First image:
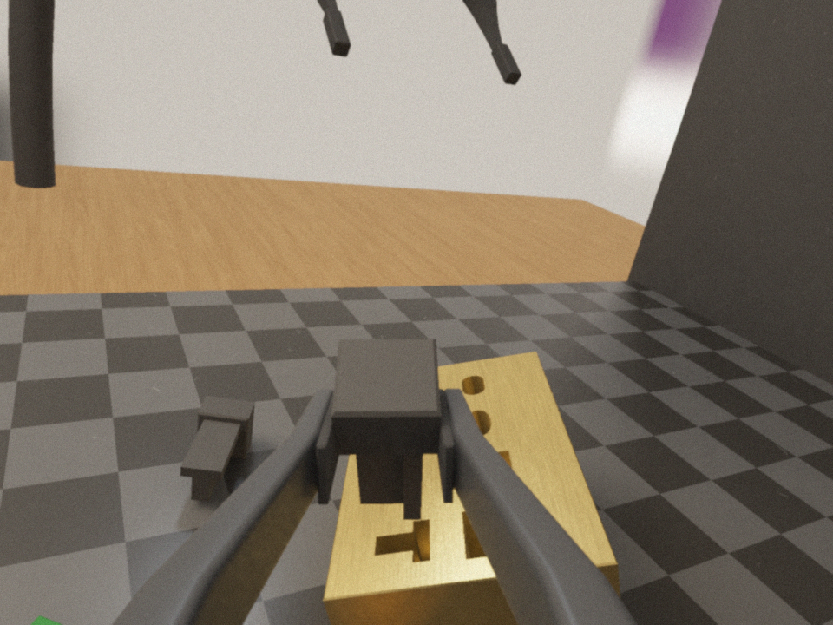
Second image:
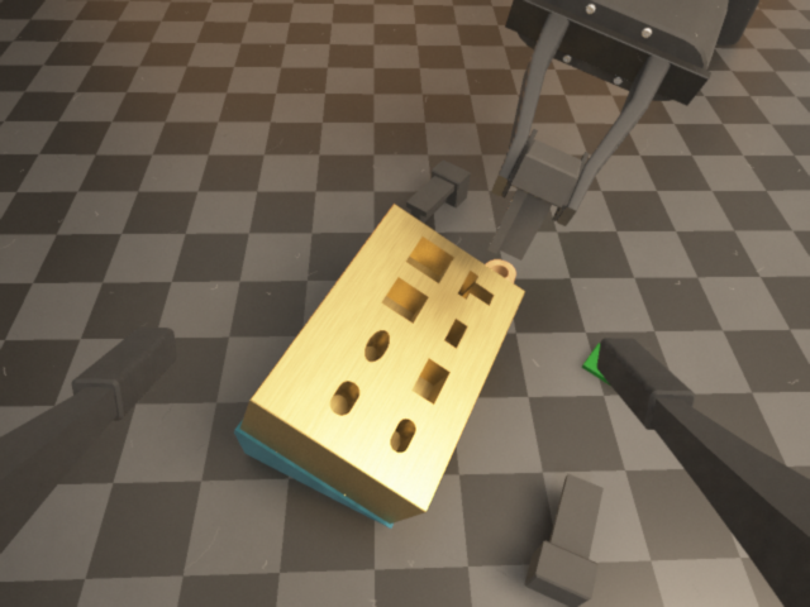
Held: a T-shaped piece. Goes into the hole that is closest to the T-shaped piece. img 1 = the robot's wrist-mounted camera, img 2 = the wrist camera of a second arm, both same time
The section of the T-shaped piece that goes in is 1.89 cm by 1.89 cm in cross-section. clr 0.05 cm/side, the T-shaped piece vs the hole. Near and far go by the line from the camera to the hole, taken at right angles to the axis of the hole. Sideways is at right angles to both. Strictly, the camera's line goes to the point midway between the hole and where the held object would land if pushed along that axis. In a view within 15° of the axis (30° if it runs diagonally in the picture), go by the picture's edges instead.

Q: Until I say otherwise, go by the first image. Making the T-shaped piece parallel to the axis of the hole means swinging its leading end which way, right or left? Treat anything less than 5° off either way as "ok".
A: Right

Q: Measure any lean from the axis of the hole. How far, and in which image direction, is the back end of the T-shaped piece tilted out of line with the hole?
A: 7° to the right
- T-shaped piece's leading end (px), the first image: (390, 492)

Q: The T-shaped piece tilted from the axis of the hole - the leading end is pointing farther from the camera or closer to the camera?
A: Farther

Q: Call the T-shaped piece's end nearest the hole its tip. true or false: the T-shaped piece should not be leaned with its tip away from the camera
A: true
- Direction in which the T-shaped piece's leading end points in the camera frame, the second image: [-0.30, 0.74, 0.60]
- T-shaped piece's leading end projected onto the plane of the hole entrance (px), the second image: (480, 277)
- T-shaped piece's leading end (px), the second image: (506, 249)
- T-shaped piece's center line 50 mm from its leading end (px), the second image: (549, 168)
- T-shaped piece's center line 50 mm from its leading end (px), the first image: (387, 389)
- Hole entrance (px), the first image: (402, 542)
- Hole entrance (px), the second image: (478, 291)
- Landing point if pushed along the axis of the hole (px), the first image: (408, 564)

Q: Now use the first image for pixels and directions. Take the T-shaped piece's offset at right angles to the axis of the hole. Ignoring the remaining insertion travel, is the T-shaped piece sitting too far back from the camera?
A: No.

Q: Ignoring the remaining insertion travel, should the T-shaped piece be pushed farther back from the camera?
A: Yes.
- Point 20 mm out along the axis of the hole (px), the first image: (391, 498)
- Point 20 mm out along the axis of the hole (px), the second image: (494, 274)
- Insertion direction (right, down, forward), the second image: [-0.34, 0.44, 0.83]
